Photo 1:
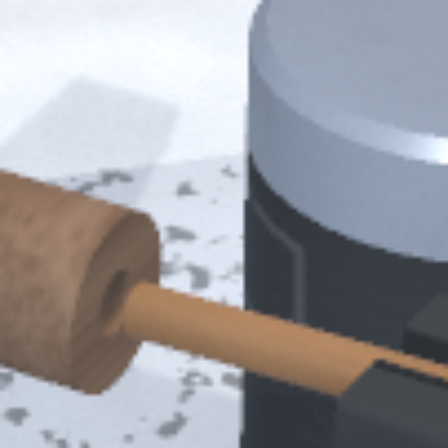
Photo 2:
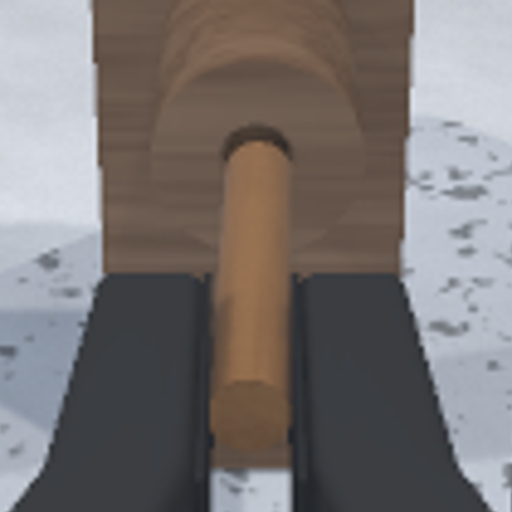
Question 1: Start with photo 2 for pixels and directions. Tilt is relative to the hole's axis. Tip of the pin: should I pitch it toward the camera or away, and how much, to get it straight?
Toward, 2°
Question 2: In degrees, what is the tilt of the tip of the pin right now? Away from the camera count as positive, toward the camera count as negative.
+2°
